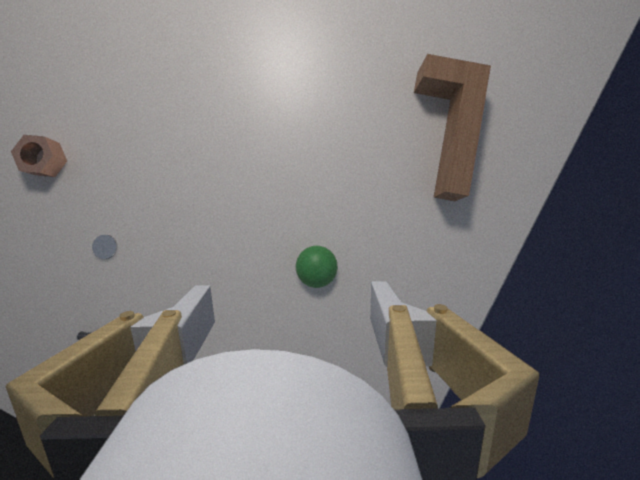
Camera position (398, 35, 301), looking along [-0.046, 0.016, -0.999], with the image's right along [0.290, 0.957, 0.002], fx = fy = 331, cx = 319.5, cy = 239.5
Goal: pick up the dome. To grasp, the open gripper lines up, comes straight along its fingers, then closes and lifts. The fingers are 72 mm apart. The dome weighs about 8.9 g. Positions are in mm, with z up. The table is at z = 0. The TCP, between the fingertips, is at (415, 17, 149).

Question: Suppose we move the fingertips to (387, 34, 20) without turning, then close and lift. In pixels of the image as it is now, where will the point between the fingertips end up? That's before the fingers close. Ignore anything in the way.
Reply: (314, 244)

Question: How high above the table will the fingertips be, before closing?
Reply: 20 mm

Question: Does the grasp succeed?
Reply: No.
